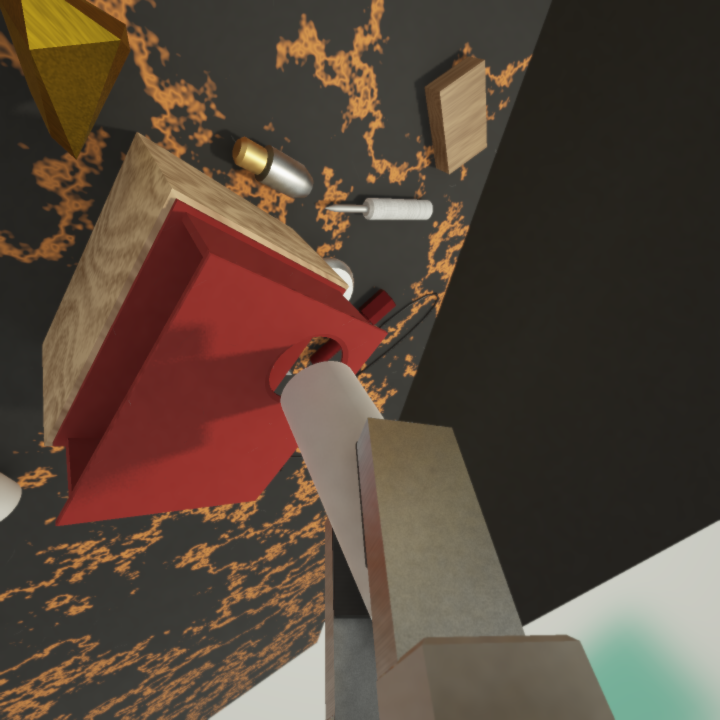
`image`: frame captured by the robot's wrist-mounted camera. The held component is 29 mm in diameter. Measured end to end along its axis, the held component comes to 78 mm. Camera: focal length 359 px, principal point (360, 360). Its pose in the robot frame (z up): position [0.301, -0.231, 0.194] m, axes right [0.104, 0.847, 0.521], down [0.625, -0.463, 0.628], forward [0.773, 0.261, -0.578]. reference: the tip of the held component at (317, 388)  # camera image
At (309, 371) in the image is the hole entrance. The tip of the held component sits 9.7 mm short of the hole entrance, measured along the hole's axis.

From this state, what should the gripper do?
Swing the held component's tail end 4 deg to the right and 4 deg away from the viewer, pivoting on its tip. Move the held component 1.1 mm to the right and 1.0 mm away from the viewer. Then guide it straight in.
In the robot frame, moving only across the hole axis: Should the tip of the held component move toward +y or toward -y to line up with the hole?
+y
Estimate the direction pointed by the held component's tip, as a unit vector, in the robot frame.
[0.07, 0.08, -0.99]
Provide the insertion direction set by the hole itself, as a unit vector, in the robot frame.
[0.00, 0.00, -1.00]
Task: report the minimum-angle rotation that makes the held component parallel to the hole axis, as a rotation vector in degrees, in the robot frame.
[-5, 4, 0]
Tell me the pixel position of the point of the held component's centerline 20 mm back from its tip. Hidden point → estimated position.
(338, 427)
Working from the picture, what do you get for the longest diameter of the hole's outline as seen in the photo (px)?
82
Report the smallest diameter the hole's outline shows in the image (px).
51
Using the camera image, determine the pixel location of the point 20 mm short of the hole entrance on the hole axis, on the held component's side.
(333, 406)
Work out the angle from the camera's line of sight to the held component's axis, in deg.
50
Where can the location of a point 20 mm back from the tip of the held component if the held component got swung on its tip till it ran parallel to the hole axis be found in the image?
(343, 427)
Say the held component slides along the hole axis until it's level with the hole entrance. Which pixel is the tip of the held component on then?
(305, 371)
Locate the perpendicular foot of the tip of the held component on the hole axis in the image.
(320, 387)
